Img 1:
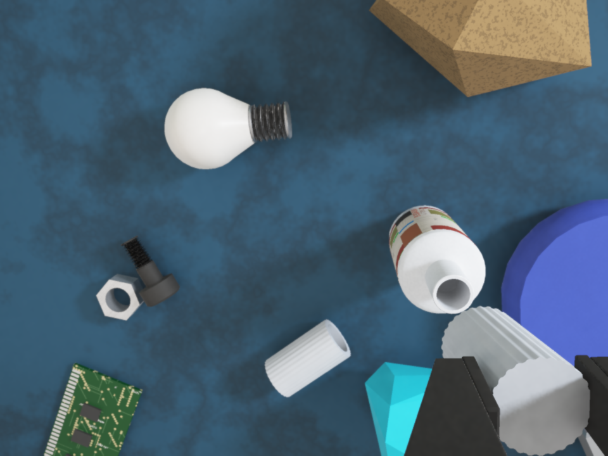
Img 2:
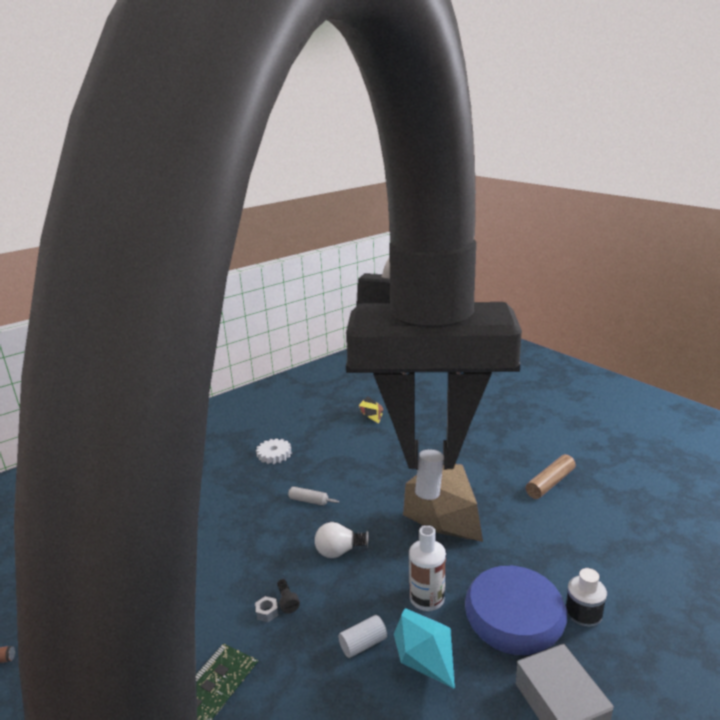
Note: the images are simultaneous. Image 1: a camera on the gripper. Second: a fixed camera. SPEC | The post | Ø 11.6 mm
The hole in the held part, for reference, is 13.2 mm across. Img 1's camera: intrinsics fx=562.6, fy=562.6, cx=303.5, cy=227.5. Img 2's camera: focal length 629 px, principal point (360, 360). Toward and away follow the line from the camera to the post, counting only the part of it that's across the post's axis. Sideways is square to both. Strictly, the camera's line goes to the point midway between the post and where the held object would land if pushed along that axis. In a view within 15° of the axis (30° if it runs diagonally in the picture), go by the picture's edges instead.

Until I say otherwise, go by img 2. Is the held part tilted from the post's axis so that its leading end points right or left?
left

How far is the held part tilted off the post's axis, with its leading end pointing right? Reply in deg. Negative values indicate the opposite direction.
-6

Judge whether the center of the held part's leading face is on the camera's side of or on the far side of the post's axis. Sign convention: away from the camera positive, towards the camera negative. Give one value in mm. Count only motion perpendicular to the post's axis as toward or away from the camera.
+0.4

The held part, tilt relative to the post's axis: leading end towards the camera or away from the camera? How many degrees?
towards, 4°

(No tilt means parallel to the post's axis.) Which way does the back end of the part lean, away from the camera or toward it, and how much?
Away from the camera, 4 degrees.
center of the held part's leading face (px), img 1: (480, 344)
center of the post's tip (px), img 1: (453, 294)
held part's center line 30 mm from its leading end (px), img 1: (538, 404)
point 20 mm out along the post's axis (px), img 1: (467, 321)
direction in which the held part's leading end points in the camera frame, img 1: [-0.02, -0.14, 0.99]
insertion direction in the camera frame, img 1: [0.08, -0.21, 0.97]
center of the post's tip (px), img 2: (427, 530)
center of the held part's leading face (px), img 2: (427, 492)
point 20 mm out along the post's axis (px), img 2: (427, 509)
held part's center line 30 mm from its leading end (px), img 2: (431, 456)
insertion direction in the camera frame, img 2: [0.04, 0.90, 0.43]
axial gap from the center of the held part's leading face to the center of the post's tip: 35.0 mm
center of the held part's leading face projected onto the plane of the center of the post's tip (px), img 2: (427, 530)
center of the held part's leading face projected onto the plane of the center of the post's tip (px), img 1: (452, 293)
